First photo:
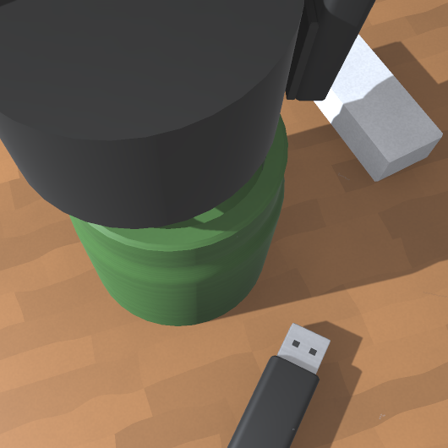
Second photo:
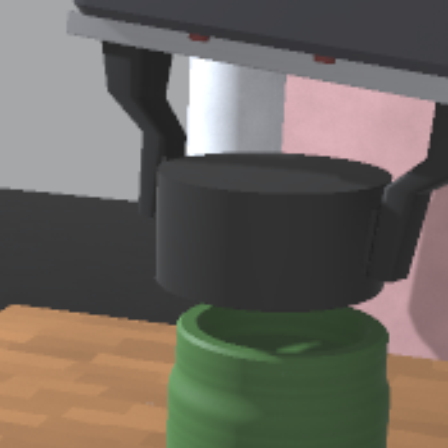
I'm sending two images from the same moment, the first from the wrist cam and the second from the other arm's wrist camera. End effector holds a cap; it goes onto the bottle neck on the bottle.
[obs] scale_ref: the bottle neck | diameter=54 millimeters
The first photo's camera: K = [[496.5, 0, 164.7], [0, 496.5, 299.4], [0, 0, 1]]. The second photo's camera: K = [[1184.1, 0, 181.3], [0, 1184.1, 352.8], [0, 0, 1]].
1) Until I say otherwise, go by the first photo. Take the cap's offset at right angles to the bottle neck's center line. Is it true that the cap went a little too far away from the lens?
Yes
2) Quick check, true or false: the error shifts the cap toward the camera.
False
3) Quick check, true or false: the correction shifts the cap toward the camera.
True
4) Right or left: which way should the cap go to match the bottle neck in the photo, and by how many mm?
Right, 6 mm
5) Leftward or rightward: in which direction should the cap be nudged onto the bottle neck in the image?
Rightward
